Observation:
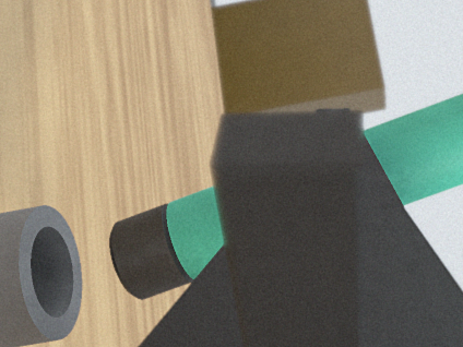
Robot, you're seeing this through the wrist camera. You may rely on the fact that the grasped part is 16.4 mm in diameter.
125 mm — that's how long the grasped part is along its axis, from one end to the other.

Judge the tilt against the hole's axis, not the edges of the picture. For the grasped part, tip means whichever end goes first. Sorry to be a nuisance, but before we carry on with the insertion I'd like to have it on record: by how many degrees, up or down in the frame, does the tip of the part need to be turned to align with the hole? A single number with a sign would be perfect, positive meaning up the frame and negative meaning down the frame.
+10°
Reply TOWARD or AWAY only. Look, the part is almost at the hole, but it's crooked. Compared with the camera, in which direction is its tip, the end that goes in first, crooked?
AWAY
